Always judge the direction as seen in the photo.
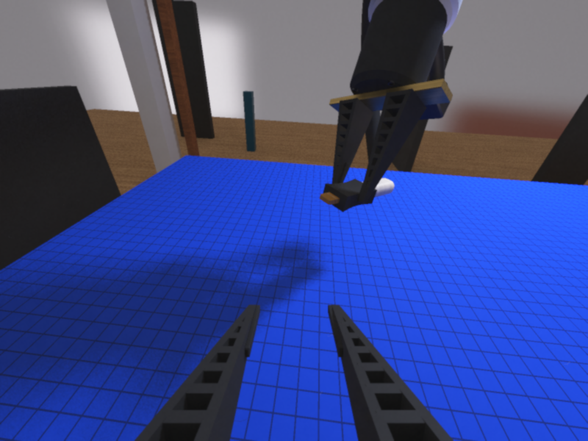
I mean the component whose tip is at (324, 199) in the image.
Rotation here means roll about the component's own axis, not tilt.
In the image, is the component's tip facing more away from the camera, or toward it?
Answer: Toward
